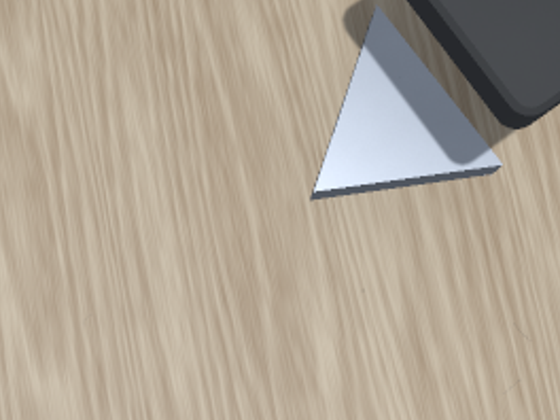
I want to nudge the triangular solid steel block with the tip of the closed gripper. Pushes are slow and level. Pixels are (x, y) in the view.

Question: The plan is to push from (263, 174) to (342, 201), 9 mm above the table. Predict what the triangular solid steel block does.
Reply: It slides, and turns counterclockwise by about 25° (seen from above).
